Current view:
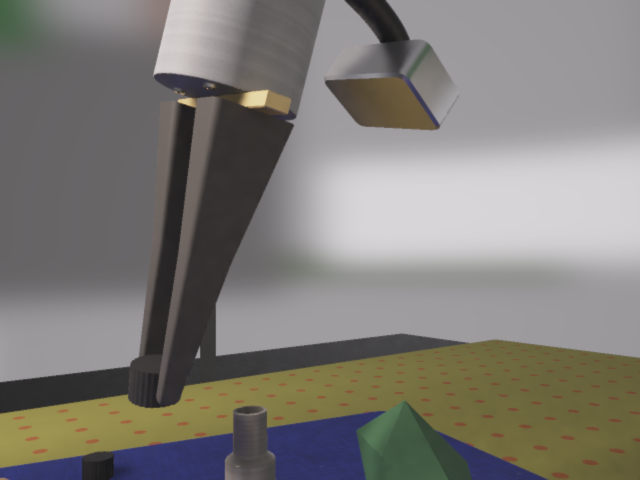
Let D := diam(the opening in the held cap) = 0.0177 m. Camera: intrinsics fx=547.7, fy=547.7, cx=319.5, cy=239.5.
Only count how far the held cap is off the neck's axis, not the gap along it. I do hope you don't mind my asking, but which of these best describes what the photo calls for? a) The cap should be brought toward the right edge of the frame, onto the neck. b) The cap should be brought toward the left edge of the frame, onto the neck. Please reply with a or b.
a
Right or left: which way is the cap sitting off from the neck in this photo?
left
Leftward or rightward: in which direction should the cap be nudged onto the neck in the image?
Rightward
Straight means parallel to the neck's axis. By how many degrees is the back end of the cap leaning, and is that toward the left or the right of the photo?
5°, toward the right.
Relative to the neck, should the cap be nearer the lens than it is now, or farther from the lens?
Farther
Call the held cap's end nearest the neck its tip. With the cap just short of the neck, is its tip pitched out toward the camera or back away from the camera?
Back away from the camera
